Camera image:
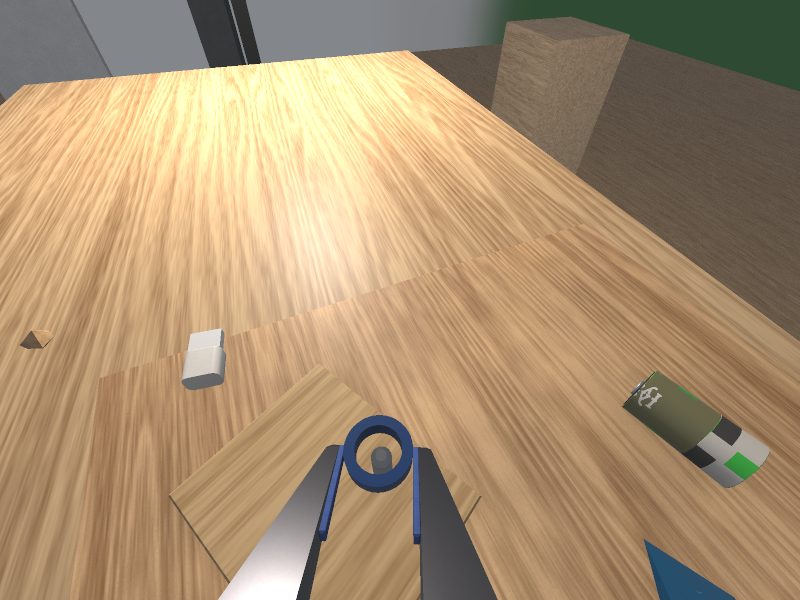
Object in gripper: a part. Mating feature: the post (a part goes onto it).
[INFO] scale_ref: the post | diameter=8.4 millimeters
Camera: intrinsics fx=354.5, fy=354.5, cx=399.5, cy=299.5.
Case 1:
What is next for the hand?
It's lined up and straight, so guide it straight on.

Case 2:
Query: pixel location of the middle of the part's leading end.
(379,456)

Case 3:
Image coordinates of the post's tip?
(381,455)

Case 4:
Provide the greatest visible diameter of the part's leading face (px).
70

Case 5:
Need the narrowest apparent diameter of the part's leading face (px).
66

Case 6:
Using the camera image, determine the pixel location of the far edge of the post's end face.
(380,449)

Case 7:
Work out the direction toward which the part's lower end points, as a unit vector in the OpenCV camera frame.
[0.00, 0.67, 0.74]

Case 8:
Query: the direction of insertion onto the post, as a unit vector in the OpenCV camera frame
[0.00, 0.67, 0.74]

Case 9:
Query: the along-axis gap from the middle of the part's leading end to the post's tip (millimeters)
1.2

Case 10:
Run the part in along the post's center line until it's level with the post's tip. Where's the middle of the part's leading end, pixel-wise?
(379,457)

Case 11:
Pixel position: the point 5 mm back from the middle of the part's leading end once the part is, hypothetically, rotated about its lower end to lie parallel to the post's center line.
(378,451)
